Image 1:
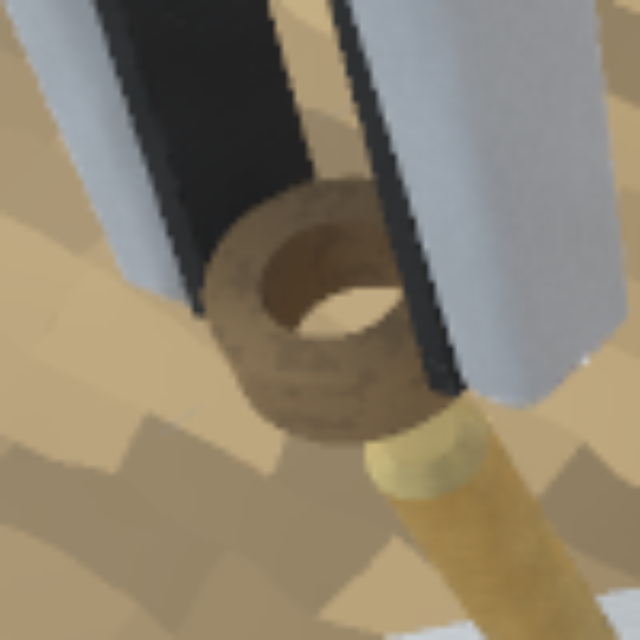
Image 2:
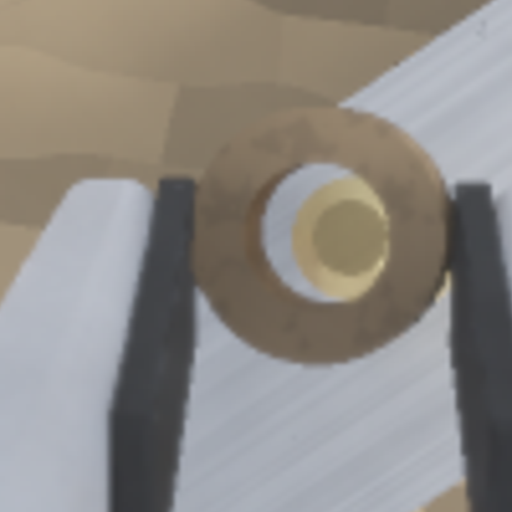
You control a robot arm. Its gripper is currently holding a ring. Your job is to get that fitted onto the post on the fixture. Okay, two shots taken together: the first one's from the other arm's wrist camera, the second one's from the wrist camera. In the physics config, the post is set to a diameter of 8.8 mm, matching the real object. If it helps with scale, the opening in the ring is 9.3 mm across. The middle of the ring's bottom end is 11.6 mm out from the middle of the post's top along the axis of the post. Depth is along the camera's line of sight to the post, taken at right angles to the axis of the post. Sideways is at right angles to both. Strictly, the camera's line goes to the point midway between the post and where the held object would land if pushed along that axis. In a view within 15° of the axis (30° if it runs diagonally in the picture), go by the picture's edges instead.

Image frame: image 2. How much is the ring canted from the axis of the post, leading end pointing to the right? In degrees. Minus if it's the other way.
3
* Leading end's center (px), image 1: (363,343)
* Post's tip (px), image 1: (419,432)
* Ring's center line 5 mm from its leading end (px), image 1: (343,298)
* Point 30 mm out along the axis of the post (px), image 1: (256,182)
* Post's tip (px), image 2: (350,237)
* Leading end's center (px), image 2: (332,231)
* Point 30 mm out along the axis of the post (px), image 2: (302,217)
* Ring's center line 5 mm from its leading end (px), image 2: (320,235)
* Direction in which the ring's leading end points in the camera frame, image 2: [0.15, -0.08, 0.99]
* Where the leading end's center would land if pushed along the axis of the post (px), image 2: (349,238)
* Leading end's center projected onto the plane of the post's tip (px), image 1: (421,432)
